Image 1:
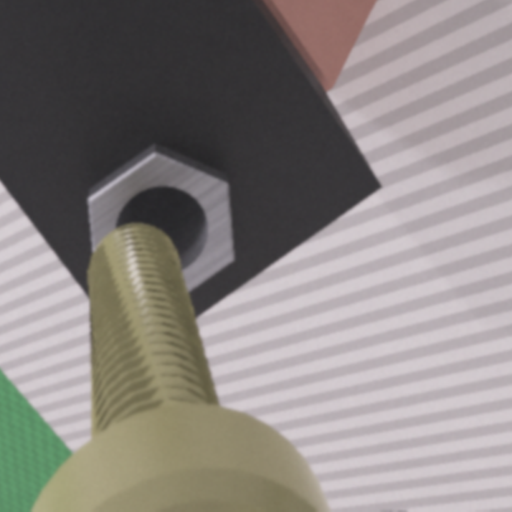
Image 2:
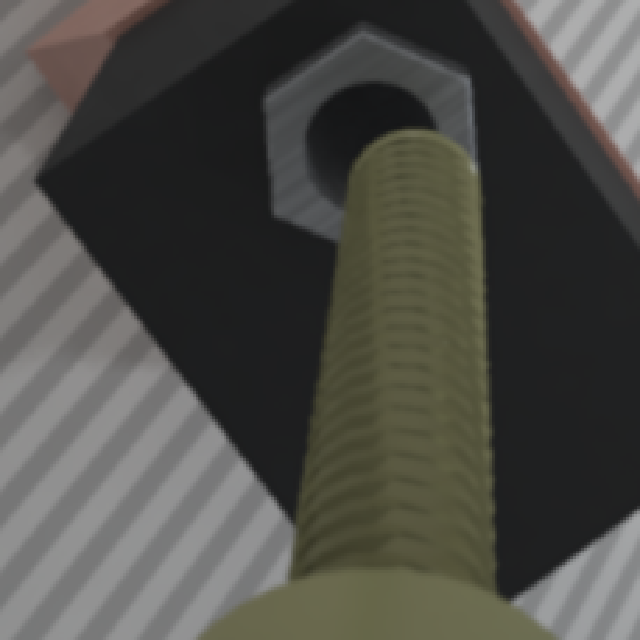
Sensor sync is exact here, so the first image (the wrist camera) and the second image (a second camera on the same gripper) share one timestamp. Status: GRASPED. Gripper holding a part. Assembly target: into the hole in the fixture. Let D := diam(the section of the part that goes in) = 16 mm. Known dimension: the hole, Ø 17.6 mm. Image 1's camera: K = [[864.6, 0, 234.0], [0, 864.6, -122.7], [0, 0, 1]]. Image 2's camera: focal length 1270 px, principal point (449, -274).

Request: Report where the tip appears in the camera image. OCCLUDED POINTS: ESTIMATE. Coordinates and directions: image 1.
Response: (134, 267)

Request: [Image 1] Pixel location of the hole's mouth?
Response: (161, 230)

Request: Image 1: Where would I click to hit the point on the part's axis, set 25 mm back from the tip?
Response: (144, 337)

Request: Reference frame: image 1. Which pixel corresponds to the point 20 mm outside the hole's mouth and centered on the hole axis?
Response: (162, 289)

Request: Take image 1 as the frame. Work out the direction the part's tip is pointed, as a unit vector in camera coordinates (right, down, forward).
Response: [-0.17, 0.04, 0.98]

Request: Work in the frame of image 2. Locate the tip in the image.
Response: (415, 188)

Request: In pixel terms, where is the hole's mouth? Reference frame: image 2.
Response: (372, 148)

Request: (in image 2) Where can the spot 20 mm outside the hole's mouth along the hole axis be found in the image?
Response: (375, 218)

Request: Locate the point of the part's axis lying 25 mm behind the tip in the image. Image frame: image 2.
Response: (406, 323)

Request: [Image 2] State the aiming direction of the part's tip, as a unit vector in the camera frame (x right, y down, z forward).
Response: [0.01, -0.18, 0.98]

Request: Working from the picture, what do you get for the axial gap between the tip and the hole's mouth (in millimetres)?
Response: 12.5

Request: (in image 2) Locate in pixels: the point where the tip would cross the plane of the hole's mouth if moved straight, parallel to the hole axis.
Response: (410, 146)

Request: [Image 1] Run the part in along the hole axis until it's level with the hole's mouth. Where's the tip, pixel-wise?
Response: (135, 232)

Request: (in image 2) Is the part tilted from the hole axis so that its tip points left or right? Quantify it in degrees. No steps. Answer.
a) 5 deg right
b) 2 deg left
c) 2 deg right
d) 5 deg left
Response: a

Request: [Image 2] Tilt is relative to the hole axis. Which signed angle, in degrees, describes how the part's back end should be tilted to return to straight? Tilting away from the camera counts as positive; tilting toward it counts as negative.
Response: -6°

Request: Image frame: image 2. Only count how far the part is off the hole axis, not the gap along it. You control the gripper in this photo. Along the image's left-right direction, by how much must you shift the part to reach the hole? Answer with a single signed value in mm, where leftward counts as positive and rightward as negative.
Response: +4.9 mm

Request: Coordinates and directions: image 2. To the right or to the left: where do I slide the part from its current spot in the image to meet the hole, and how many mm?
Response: To the left, 4.9 mm

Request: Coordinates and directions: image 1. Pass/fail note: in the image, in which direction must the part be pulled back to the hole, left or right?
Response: Right
